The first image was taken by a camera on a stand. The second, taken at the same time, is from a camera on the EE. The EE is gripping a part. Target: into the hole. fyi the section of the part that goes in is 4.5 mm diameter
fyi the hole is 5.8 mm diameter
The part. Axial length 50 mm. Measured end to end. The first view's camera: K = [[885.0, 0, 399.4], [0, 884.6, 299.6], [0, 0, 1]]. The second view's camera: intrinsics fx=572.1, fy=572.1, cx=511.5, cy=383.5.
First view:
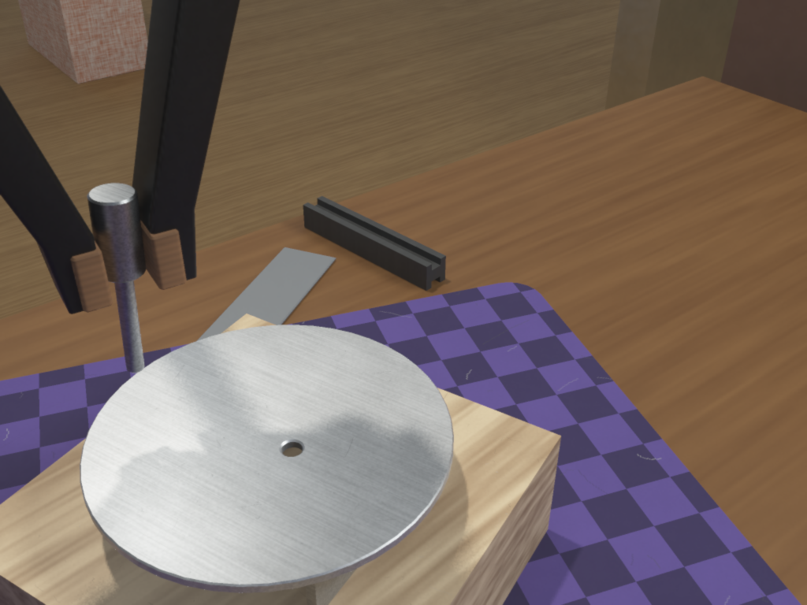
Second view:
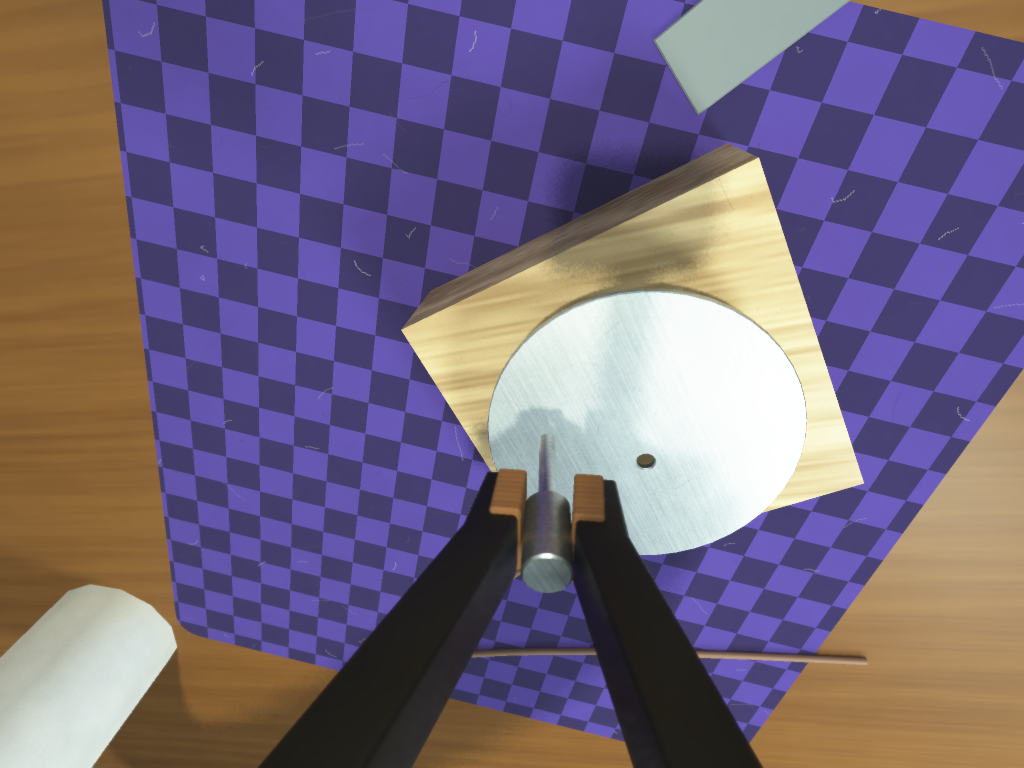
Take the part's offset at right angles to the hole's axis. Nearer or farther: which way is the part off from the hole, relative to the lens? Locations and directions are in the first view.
Farther
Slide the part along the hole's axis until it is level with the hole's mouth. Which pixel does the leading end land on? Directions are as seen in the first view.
(151, 439)
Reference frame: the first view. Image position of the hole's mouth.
(291, 448)
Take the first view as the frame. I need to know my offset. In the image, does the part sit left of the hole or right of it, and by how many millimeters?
Left of it, 36.4 mm
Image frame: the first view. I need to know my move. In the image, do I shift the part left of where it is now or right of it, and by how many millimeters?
Right of it, 36.4 mm
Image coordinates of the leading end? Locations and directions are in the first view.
(135, 369)
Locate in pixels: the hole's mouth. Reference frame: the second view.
(645, 461)
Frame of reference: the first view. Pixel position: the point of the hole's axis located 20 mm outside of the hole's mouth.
(286, 391)
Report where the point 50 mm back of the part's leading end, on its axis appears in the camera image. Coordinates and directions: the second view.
(547, 575)
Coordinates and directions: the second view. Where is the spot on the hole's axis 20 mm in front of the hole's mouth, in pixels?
(651, 500)
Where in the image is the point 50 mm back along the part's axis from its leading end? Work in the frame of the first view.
(112, 192)
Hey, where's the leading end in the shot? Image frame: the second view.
(547, 439)
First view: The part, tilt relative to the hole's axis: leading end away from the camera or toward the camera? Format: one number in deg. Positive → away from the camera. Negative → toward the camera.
-1
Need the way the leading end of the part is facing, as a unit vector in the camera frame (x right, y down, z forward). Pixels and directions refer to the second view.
[0.06, -0.47, 0.88]
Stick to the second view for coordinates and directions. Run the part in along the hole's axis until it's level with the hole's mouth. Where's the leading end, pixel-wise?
(552, 396)
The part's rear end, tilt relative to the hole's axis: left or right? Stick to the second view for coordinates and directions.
Right
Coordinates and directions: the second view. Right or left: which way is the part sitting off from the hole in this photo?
left
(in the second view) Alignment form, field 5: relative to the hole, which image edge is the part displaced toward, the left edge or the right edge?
Left edge
